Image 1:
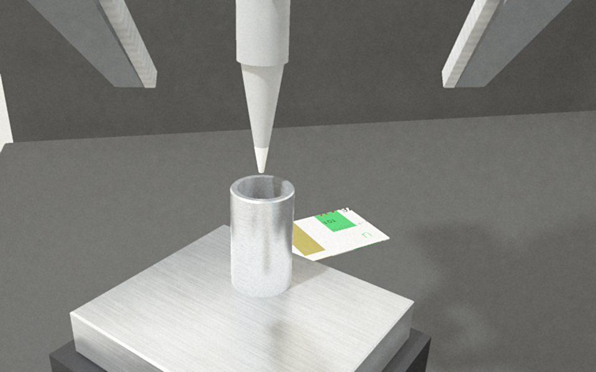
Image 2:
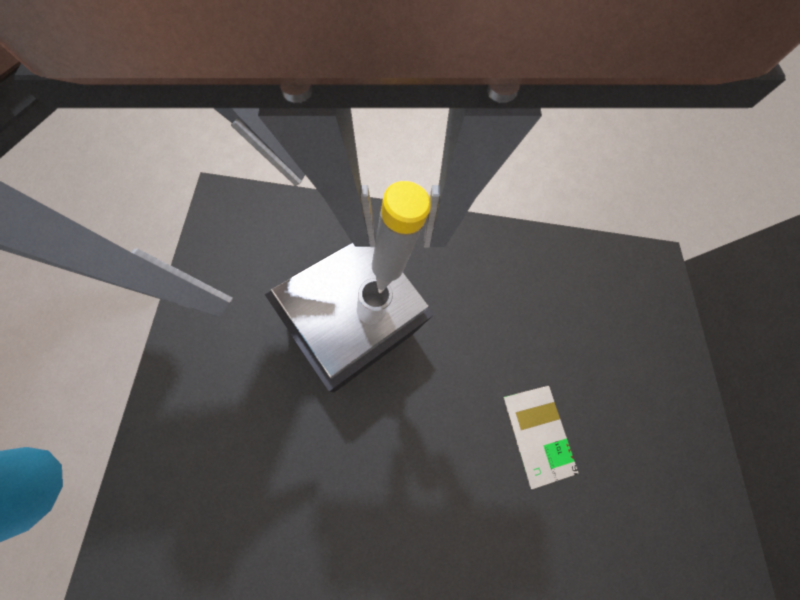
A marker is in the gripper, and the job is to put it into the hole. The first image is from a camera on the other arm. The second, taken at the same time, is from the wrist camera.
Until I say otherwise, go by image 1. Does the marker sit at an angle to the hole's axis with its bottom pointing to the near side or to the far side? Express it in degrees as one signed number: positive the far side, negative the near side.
0
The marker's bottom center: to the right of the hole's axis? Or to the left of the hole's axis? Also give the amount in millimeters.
left, 0.5 mm
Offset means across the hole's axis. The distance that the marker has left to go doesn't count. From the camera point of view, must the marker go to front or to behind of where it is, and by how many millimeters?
To front, 2.0 mm
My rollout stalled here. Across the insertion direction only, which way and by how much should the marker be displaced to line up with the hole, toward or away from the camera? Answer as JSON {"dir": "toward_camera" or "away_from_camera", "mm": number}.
{"dir": "toward_camera", "mm": 2.0}
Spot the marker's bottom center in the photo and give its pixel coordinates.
[261, 171]
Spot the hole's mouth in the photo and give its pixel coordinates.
[262, 187]
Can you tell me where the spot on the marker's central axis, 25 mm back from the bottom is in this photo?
[262, 96]
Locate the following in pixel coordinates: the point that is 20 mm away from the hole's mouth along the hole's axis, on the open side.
[263, 129]
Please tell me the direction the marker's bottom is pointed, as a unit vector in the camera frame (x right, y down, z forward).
[-0.04, 0.90, 0.43]
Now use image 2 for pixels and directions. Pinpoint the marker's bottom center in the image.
[379, 291]
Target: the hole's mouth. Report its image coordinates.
[375, 293]
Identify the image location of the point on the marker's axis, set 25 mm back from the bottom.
[384, 275]
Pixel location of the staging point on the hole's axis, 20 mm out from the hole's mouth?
[378, 281]
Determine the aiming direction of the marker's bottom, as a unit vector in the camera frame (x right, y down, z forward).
[-0.16, 0.30, 0.94]
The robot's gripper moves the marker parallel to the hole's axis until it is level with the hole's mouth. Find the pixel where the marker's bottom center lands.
[379, 294]
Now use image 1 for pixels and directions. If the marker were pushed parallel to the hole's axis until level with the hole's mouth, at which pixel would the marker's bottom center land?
[261, 184]
